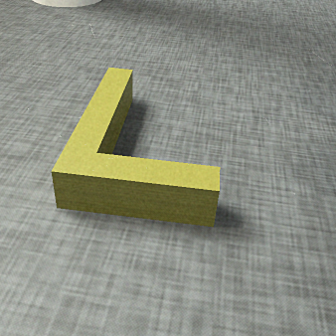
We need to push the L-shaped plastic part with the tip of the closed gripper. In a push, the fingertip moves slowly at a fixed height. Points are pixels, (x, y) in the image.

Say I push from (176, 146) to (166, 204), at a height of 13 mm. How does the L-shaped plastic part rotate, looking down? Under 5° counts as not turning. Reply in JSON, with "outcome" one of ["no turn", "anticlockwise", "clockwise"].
{"outcome": "clockwise"}
